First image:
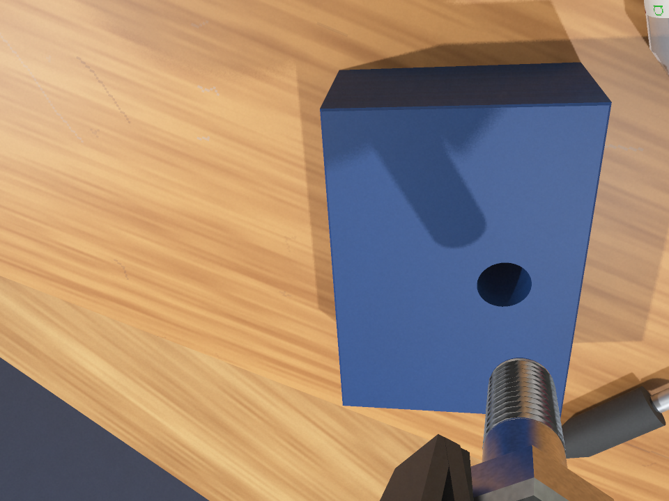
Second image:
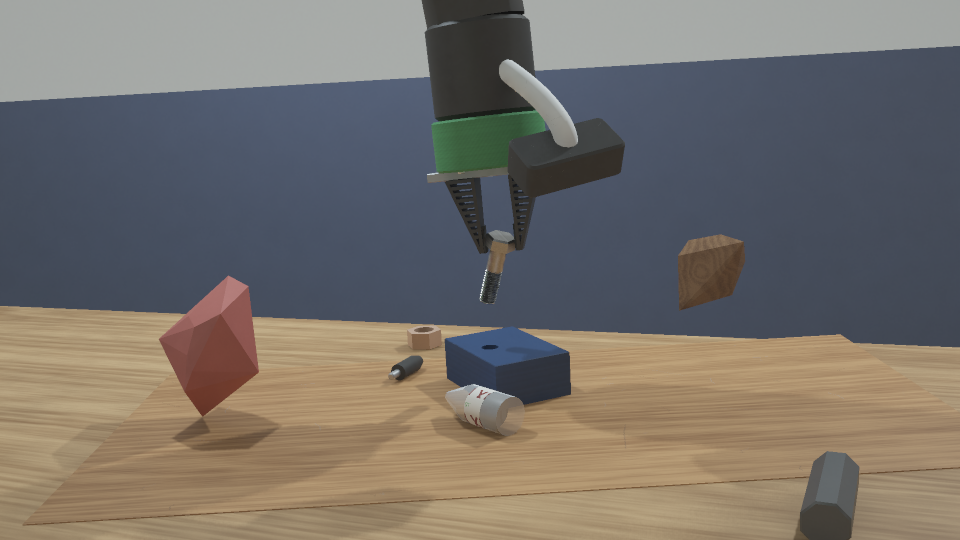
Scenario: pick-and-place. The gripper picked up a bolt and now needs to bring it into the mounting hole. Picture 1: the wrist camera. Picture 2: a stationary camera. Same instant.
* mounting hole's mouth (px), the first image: (504, 285)
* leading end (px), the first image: (521, 386)
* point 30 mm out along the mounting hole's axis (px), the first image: (518, 372)
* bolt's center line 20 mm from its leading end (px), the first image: (522, 438)
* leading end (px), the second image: (487, 300)
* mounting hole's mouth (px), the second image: (489, 347)
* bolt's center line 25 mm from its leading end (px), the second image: (494, 269)
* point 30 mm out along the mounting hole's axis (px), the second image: (487, 305)
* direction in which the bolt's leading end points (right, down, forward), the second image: [-0.19, 0.89, 0.42]
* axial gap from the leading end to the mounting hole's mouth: 34 mm
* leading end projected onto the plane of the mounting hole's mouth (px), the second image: (489, 347)
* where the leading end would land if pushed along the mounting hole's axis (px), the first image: (504, 285)
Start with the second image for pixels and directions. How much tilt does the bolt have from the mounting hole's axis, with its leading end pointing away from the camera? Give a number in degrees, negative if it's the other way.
14
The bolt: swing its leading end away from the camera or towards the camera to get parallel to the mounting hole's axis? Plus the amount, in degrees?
14° towards
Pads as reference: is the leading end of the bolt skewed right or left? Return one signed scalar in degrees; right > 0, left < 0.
-20
